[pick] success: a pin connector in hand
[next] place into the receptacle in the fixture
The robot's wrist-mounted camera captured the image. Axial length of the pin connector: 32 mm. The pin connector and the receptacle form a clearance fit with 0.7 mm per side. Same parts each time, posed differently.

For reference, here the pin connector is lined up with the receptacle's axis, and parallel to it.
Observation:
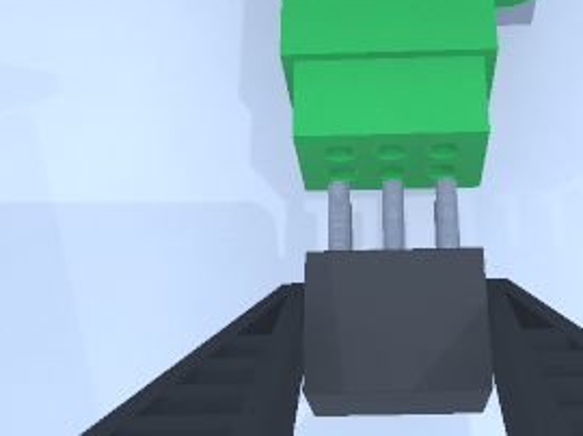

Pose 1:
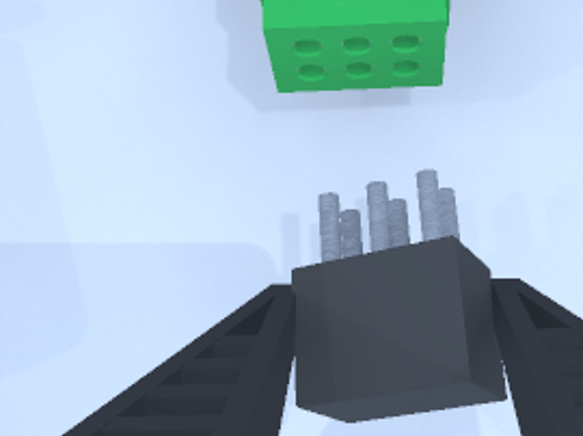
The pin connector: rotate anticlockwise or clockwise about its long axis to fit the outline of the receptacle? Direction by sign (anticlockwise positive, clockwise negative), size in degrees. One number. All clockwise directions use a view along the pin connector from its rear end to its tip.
-22
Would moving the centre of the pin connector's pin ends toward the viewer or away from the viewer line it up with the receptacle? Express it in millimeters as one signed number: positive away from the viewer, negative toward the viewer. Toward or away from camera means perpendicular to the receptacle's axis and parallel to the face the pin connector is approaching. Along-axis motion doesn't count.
1
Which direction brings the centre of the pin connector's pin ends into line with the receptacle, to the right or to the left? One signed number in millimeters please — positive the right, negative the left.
-4
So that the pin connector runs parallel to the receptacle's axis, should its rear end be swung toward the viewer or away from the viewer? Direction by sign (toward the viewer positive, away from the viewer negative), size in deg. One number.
0
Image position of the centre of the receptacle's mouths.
(357, 58)

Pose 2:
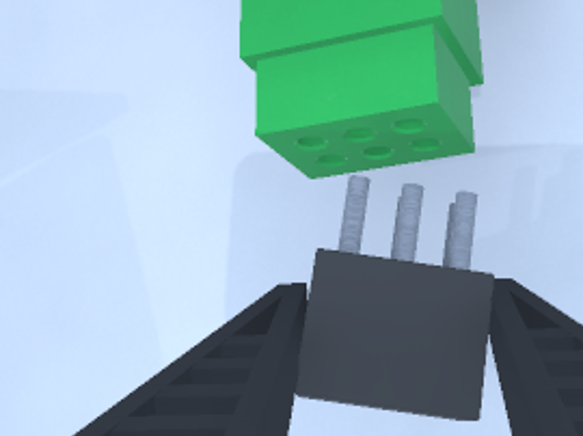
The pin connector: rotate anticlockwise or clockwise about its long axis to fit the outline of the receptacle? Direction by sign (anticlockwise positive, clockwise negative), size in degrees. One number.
23
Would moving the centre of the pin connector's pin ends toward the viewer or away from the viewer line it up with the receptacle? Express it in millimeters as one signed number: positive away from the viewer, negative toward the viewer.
2
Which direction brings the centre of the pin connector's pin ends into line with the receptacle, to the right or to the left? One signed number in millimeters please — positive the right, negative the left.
-6
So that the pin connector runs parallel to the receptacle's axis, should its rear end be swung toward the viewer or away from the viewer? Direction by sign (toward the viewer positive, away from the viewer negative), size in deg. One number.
6
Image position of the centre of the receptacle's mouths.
(368, 144)
